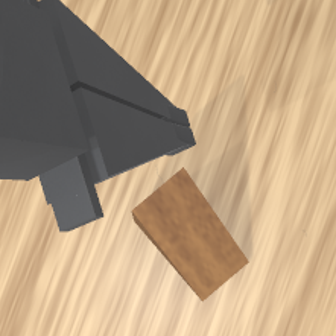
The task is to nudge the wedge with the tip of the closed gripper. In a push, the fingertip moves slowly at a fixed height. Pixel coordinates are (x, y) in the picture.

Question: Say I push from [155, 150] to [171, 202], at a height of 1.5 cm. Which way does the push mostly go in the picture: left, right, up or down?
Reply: down

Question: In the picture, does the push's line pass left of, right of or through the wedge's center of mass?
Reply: Through it

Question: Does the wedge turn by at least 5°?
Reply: No.
